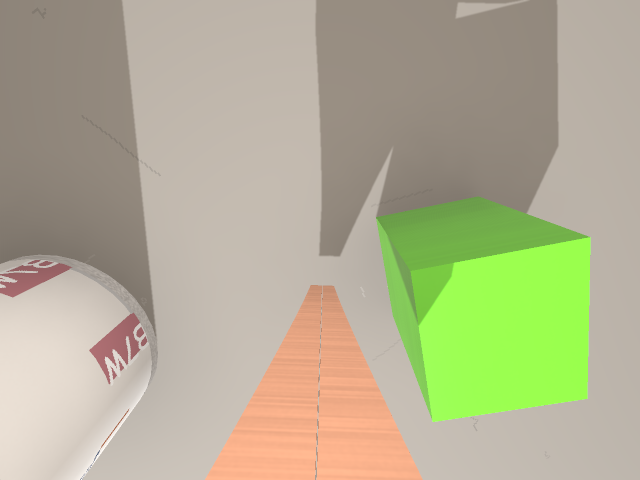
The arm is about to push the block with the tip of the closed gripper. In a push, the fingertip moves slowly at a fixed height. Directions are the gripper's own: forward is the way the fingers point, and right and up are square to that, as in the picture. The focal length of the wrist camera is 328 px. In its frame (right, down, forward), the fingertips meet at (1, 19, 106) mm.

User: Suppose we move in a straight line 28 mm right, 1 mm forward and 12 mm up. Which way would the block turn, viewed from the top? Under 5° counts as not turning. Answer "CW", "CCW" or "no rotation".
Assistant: CW

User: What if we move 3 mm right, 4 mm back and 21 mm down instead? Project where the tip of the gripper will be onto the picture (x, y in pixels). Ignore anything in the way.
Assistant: (327, 357)

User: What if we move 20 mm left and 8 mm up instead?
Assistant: (260, 276)
